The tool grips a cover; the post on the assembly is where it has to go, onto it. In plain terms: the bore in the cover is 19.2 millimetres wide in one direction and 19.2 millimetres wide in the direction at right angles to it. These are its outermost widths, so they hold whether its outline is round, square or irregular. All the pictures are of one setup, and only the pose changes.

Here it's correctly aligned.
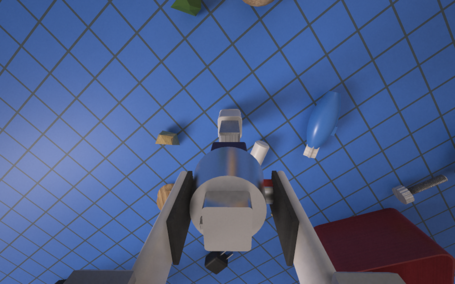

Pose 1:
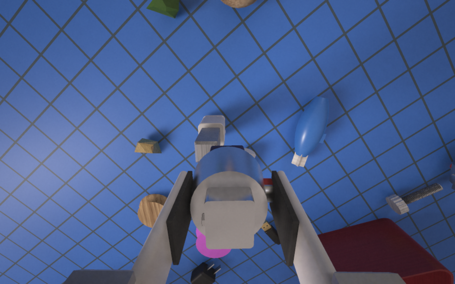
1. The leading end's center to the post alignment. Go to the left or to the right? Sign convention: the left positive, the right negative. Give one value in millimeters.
16.3
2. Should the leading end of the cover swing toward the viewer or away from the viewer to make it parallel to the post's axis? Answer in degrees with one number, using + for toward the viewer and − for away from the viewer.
3
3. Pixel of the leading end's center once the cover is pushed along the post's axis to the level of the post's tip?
(227, 154)
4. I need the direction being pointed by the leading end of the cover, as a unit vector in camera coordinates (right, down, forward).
[-0.01, -0.28, 0.96]

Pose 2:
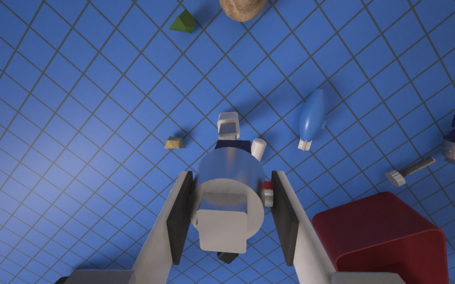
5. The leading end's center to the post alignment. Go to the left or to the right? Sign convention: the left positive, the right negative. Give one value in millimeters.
4.8
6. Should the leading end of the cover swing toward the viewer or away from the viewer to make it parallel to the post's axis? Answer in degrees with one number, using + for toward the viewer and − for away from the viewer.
-2
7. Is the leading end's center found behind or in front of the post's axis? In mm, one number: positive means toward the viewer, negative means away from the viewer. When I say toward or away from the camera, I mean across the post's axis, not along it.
10.8
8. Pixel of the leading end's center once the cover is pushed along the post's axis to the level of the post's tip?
(233, 132)
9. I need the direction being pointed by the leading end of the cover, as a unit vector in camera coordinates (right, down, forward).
[0.10, -0.39, 0.92]

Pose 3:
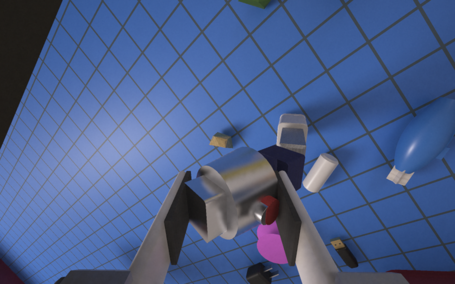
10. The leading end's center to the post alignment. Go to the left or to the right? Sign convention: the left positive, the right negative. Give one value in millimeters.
-2.7
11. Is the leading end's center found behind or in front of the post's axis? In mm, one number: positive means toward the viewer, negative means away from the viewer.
0.3
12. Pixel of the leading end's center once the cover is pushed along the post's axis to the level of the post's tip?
(287, 156)
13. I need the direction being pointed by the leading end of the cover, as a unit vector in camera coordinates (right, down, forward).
[0.78, -0.23, 0.58]

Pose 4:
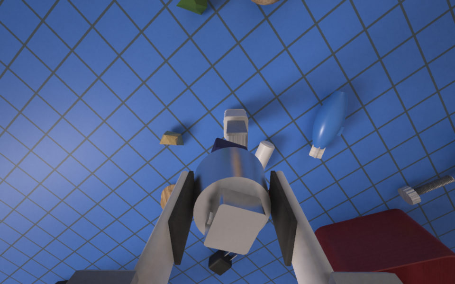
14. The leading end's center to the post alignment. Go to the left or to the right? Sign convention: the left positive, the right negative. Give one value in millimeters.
-8.1
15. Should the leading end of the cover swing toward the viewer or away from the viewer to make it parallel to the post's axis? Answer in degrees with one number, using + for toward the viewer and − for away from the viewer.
-1
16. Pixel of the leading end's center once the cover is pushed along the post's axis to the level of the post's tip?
(227, 143)
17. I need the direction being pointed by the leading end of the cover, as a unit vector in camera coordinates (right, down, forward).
[-0.05, -0.36, 0.93]
